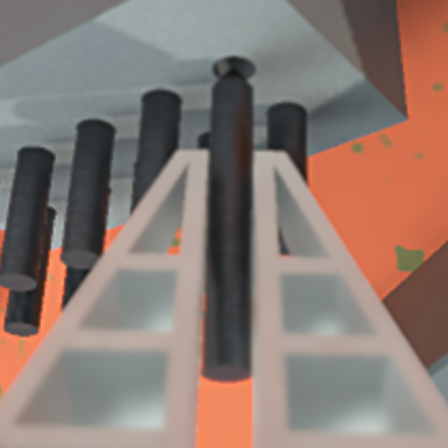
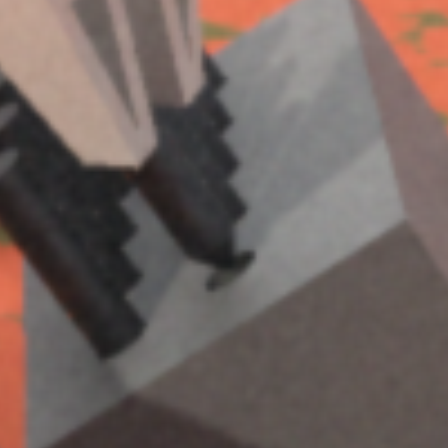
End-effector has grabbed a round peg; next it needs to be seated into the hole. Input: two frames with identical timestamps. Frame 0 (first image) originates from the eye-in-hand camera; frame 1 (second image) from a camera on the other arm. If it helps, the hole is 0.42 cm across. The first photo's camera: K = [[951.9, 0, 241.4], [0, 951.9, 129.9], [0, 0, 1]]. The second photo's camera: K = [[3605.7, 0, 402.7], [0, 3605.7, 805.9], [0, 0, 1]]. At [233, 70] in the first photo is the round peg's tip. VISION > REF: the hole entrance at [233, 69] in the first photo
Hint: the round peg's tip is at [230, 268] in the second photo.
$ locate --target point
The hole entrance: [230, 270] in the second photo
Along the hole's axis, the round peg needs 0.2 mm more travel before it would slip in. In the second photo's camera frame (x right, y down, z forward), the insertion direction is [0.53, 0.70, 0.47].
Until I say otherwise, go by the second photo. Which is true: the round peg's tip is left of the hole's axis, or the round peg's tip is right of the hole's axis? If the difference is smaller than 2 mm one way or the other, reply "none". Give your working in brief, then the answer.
Tip at [230, 268], hole at [230, 270]
Gap along the axis ≈ 0.2 mm
Pushed straight in, it lands at [231, 269]
Its miss has a component of 1.2 px right
Scale that way ≈ 14.56 px/mm
Offset = 1.2 / 14.56 = 0.1 mm
Answer: none
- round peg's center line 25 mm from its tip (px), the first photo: [227, 315]
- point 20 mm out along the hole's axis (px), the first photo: [229, 258]
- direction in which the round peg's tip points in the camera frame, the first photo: [0.01, -0.83, 0.56]
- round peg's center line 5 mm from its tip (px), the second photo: [189, 211]
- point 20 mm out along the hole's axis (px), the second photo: [62, 37]
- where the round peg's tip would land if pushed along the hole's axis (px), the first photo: [233, 69]
